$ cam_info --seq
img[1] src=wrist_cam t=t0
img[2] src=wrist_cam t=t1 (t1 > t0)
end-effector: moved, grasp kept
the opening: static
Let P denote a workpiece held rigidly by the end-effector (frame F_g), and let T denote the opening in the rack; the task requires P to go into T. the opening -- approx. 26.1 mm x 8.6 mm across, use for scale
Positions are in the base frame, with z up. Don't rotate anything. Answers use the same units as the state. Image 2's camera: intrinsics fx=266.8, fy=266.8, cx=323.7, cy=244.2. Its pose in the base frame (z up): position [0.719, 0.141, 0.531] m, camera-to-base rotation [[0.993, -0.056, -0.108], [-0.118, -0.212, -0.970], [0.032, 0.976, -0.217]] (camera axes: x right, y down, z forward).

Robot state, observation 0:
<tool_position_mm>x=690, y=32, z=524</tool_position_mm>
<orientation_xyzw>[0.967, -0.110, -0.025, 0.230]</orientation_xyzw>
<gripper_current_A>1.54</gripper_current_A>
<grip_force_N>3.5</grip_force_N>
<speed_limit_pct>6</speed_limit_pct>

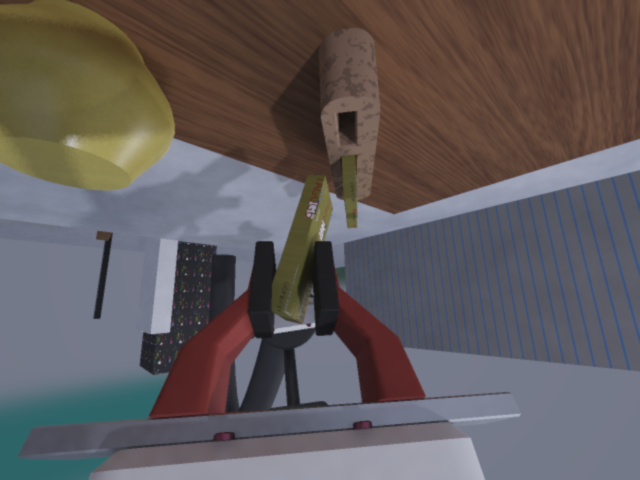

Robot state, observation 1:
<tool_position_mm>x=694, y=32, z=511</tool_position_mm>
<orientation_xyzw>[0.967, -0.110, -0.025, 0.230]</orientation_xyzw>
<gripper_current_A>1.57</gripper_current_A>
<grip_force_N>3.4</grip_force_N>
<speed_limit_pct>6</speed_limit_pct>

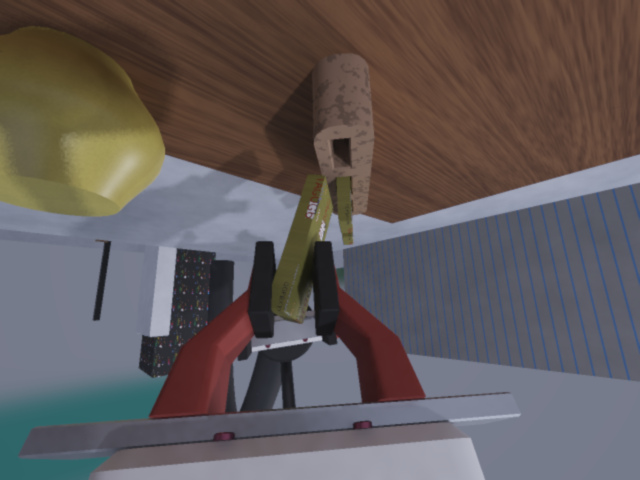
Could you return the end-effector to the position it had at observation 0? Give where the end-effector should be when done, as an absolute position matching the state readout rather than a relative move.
x=690, y=32, z=524
